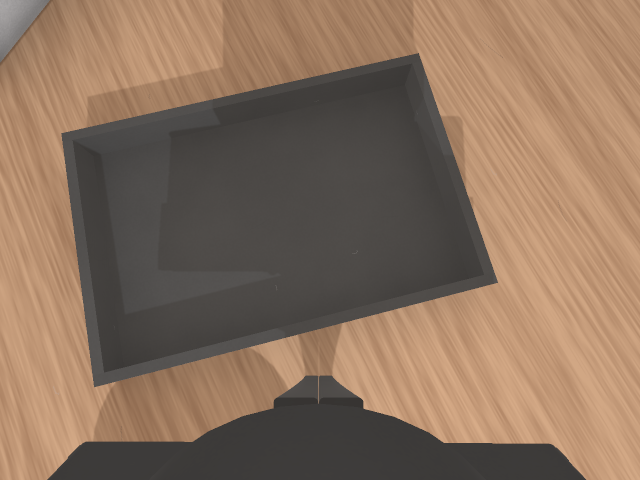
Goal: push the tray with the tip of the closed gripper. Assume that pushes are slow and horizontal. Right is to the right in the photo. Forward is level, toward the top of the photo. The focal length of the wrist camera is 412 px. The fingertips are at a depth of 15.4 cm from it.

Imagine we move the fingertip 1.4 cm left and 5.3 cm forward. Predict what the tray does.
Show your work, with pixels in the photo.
The push goes from (318, 386) to (283, 247).
In the photo, it goes mostly up.
The center of mass is at (274, 214).
The push's line passes through the center of mass.
Pushing up, through the center of mass, slides it with almost no turn.
Answer: It slides along with almost no turn.

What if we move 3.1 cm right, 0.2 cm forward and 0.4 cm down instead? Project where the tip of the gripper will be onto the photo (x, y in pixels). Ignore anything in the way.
(398, 379)

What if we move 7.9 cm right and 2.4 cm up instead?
(567, 396)
